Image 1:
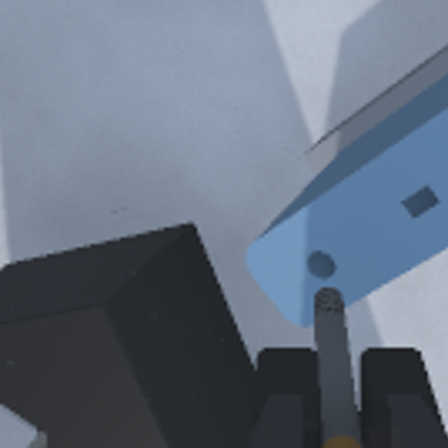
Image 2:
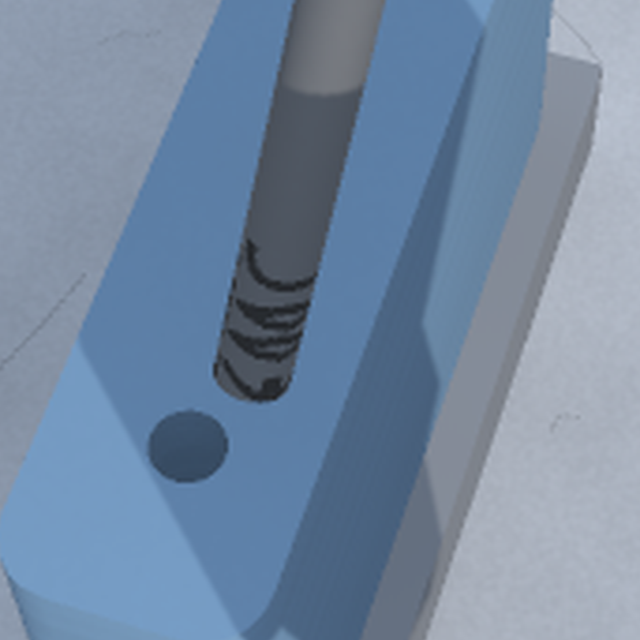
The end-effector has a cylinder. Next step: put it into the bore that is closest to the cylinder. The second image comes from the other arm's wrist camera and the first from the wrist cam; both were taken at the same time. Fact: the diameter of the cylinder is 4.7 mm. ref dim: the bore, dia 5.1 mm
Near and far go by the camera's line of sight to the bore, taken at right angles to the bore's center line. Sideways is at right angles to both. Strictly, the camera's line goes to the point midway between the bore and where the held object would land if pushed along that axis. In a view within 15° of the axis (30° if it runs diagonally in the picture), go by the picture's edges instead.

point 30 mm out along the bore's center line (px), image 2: (147,198)
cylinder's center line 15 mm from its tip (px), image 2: (296,183)
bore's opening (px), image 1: (321,265)
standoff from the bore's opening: 8.2 mm
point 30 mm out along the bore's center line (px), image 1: (249,357)
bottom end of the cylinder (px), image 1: (328,300)

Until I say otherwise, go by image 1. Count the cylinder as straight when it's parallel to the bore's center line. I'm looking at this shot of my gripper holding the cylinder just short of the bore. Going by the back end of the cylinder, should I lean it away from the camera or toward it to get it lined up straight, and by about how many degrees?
Away from the camera, 20°

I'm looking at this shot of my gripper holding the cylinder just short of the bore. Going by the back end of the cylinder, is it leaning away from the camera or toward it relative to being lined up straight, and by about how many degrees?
Toward the camera, 20°
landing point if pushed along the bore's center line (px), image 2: (258,435)
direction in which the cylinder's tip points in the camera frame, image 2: [-0.18, 0.72, 0.67]
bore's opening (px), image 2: (187,446)
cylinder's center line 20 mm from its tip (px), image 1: (332,348)

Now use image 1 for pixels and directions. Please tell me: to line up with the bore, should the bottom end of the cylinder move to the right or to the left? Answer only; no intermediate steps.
left

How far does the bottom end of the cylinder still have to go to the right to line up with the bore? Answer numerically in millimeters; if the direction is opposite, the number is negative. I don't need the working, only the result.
-4.4
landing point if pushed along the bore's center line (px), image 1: (344,277)
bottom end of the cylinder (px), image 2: (251,375)

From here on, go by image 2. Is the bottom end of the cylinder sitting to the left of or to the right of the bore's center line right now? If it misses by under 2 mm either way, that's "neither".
right

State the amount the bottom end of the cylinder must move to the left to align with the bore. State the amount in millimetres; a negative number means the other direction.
4.5

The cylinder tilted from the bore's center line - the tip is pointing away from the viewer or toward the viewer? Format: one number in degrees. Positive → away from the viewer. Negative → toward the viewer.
-18

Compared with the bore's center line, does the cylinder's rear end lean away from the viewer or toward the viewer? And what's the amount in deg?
away, 18°
